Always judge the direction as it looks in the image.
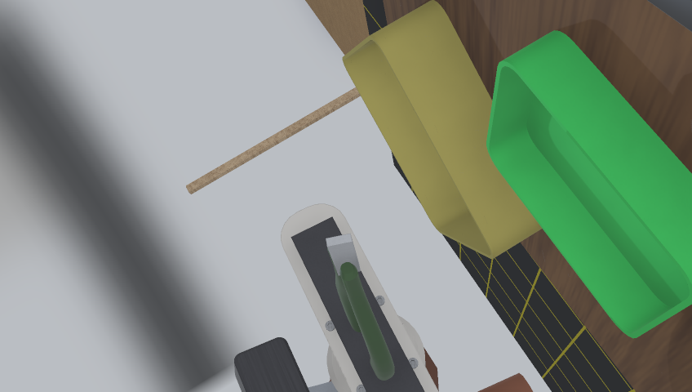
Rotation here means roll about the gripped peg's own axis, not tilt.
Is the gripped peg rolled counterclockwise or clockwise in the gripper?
clockwise

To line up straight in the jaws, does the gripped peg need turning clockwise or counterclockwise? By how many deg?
16° counterclockwise
